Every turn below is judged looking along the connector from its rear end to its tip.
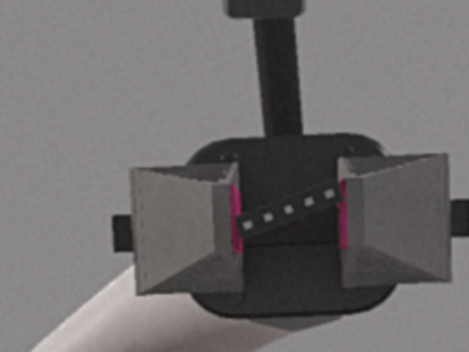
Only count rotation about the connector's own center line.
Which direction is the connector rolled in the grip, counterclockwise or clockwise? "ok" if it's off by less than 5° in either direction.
clockwise
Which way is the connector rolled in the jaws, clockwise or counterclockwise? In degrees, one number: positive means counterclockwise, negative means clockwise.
-18
